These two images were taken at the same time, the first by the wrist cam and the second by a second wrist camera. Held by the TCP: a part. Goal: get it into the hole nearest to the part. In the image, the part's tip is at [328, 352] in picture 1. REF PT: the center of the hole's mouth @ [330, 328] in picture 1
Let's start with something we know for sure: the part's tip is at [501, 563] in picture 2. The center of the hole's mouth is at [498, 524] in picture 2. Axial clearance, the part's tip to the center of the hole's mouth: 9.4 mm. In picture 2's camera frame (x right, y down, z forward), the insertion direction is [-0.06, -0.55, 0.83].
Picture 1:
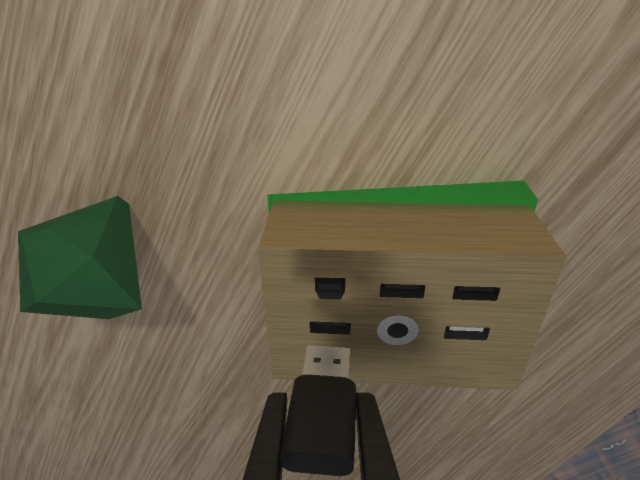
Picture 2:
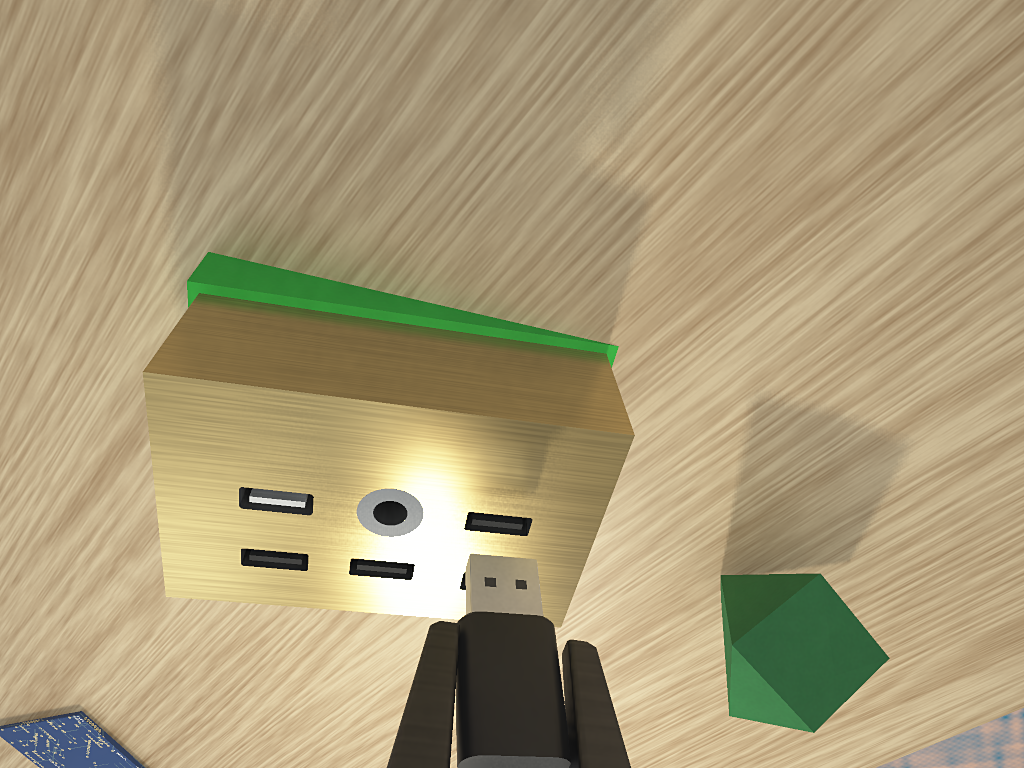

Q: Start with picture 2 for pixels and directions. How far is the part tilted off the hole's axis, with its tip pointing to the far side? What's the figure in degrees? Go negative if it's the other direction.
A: -5
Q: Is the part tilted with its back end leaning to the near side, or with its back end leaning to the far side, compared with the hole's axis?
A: far side
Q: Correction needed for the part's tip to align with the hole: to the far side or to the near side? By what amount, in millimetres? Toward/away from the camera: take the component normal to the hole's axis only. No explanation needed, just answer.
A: 0.0 mm
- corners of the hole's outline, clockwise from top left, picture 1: [309, 321], [350, 322], [350, 334], [309, 333]
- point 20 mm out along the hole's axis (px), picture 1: [326, 383]
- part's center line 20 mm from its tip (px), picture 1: [322, 410]
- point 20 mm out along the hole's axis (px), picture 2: [504, 613]
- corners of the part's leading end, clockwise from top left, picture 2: [469, 552], [537, 558], [531, 573], [465, 568]
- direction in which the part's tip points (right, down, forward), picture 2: [-0.07, -0.62, 0.78]
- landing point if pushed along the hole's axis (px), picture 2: [498, 524]
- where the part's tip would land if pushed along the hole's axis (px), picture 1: [330, 328]
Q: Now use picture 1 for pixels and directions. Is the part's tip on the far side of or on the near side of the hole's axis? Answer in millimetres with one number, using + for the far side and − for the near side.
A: 0.0
